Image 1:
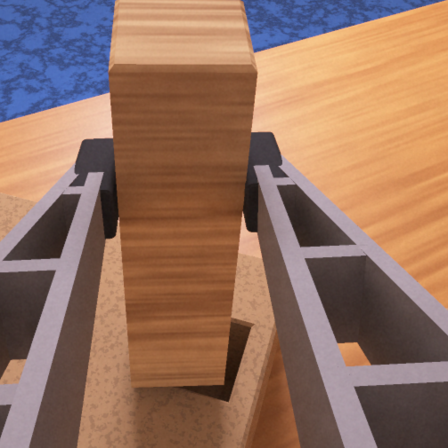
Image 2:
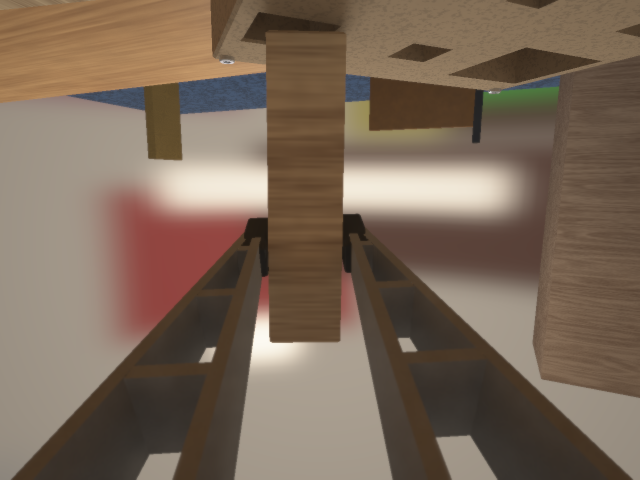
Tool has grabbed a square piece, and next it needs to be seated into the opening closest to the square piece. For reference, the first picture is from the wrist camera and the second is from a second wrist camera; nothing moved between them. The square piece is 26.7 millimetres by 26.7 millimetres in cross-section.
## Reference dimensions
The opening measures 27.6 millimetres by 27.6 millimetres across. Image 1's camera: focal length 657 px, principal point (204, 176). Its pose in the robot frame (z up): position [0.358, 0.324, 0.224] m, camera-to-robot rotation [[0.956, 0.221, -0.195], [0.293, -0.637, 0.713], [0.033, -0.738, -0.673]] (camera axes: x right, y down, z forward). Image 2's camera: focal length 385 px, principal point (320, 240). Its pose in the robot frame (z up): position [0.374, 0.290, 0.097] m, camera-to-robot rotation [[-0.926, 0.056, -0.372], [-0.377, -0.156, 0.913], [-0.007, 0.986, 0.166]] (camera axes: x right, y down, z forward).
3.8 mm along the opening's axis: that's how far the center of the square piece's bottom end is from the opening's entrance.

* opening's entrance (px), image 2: (287, 33)
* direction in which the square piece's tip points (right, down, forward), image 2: [0.01, -0.99, -0.16]
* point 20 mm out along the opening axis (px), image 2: (288, 91)
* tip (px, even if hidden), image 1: (176, 348)
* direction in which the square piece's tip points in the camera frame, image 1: [-0.04, 0.74, 0.67]
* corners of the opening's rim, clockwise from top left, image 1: (170, 303), (251, 325), (228, 400), (140, 374)
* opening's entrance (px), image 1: (198, 349)
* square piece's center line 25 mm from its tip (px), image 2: (306, 114)
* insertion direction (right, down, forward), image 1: [-0.03, 0.74, 0.67]
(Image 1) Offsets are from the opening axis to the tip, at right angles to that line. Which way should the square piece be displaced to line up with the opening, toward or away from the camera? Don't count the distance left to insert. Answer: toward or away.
away
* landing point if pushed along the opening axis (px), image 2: (306, 32)
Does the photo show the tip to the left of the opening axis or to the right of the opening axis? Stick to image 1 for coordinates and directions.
left
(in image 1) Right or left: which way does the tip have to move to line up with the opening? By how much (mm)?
right, 7 mm
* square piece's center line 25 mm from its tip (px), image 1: (177, 298)
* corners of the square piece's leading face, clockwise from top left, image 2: (269, 30), (343, 31), (337, 54), (275, 53)
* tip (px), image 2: (306, 43)
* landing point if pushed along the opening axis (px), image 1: (176, 355)
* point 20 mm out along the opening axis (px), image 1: (199, 310)
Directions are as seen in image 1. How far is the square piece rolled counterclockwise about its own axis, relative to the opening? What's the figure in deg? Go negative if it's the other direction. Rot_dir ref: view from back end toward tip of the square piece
20
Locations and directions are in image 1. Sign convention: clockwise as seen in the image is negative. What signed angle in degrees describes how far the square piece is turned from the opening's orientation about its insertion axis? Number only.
20
